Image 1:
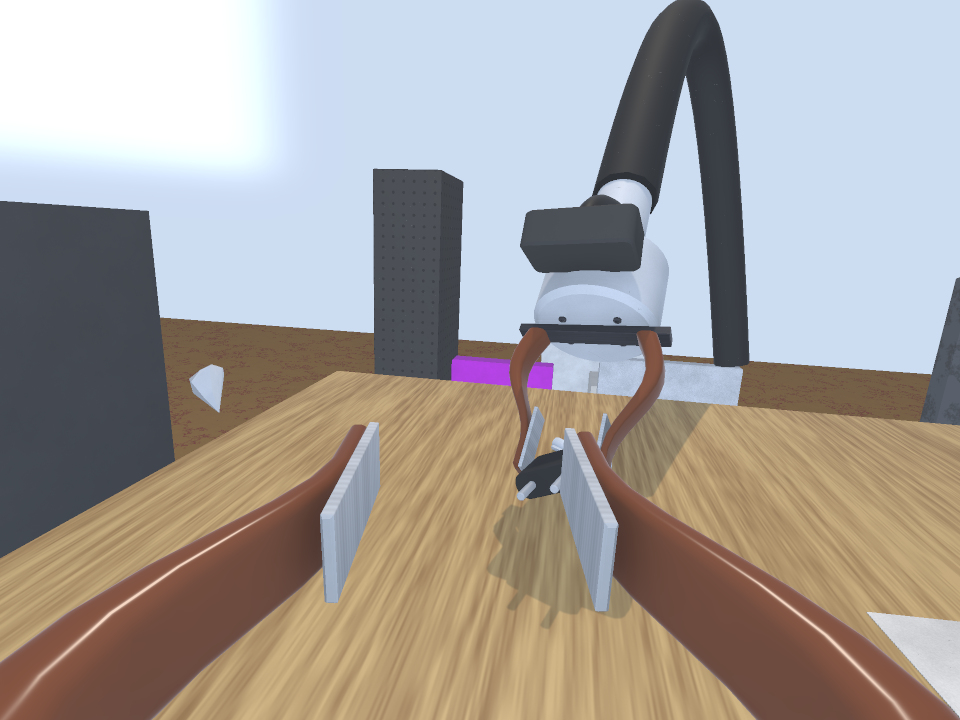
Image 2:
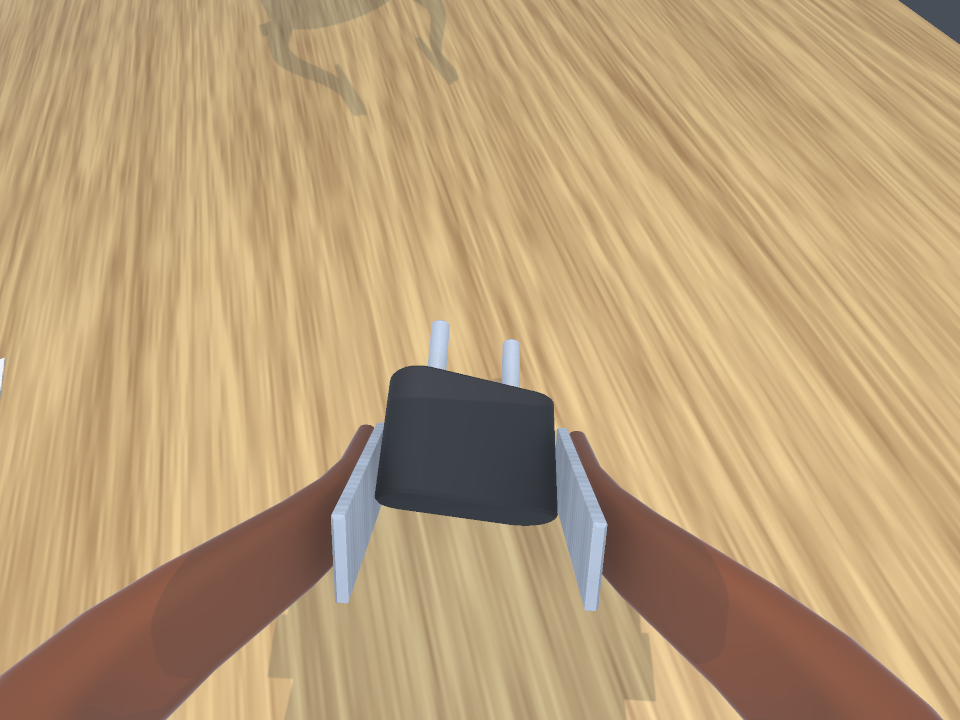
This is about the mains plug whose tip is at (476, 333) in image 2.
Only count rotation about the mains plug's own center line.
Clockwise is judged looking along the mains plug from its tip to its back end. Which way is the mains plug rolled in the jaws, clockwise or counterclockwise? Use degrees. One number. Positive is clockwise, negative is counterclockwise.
-22
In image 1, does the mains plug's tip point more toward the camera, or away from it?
toward
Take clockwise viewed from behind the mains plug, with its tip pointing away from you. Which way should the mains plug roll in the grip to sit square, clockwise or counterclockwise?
counterclockwise
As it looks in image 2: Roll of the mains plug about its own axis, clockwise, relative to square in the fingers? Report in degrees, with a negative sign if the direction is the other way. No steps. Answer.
22
